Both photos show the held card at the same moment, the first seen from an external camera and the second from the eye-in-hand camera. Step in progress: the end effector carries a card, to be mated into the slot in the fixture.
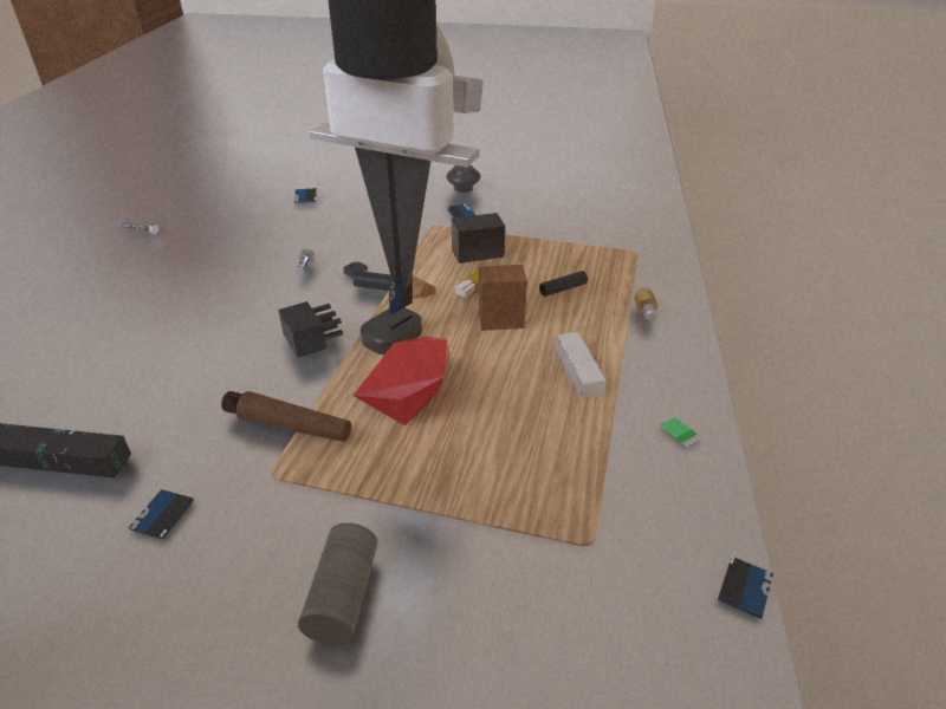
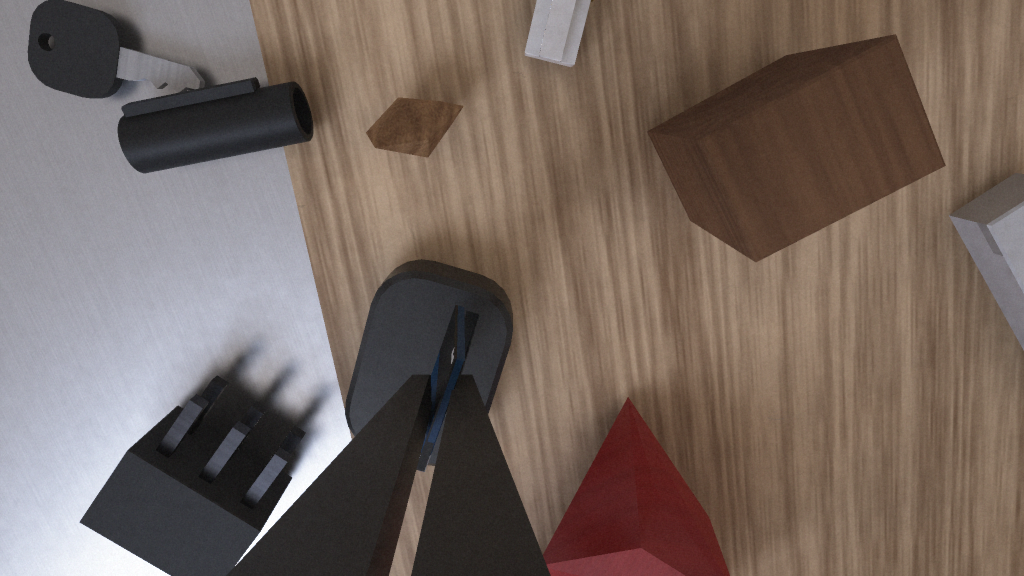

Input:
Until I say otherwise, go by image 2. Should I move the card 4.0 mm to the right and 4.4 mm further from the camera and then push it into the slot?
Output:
No. Tilt the card's rear end 4° to the left, pivoting on its leading end. Twist it 3° anticlockwise, as seen from its rear end. Then make that move, and slide it straight in.
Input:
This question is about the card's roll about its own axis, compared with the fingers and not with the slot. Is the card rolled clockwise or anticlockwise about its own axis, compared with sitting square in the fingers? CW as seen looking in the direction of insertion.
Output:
clockwise
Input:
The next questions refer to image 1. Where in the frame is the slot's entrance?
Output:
(401, 322)
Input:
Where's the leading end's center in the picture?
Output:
(401, 308)
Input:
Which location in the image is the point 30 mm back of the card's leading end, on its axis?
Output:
(401, 278)
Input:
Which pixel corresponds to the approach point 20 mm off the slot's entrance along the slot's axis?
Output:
(400, 302)
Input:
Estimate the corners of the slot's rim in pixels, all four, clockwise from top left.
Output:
(389, 328), (411, 314), (413, 316), (392, 329)
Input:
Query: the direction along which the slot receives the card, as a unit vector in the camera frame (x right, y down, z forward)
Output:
[0.00, 0.78, 0.62]
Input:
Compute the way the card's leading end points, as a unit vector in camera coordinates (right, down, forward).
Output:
[-0.06, 0.75, 0.66]
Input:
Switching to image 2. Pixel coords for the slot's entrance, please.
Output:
(459, 359)
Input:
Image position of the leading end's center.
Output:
(443, 352)
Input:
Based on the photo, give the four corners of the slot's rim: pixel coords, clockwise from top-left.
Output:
(467, 311), (479, 314), (451, 405), (439, 402)
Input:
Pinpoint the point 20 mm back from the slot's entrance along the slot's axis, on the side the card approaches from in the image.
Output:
(452, 392)
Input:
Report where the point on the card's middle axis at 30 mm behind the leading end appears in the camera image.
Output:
(439, 411)
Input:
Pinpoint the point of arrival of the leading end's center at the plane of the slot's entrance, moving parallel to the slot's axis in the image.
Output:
(447, 339)
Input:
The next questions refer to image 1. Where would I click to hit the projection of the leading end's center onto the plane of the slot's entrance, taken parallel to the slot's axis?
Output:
(401, 317)
